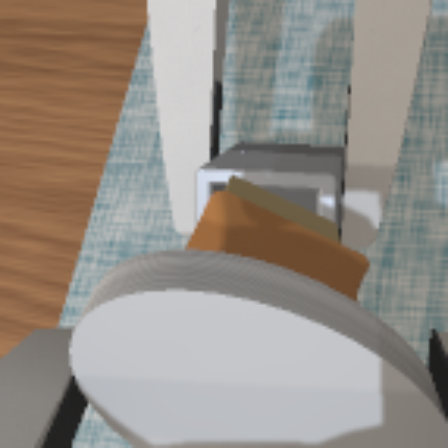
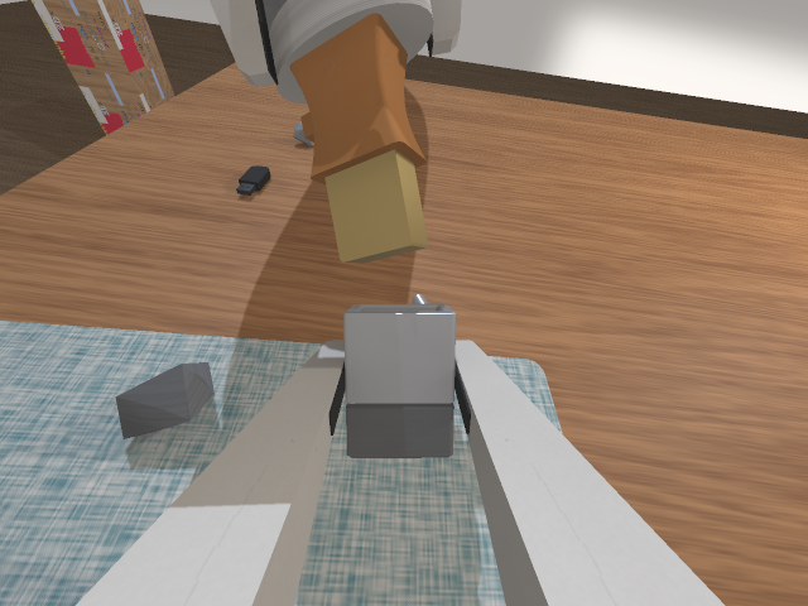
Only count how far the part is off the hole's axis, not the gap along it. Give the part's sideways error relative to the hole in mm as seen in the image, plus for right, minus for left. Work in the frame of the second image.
-4 mm
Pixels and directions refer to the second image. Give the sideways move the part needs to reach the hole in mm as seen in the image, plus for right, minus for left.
+4 mm
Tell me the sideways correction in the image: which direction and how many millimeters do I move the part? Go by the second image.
Right, 4 mm
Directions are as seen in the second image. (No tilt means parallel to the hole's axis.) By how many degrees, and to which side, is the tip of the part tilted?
10° to the right
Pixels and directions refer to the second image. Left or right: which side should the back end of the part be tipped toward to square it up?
Right
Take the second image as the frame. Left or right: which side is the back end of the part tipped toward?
Left
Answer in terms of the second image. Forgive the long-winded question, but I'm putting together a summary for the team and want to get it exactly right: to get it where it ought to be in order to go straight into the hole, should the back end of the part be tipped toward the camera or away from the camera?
Toward
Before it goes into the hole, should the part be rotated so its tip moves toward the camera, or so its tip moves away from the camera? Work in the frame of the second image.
It should be rotated so its tip moves away from the camera.
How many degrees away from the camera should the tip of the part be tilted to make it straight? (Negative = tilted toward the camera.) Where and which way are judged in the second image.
6°
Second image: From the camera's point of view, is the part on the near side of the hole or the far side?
The near side.
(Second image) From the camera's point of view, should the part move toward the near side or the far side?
Toward the far side.
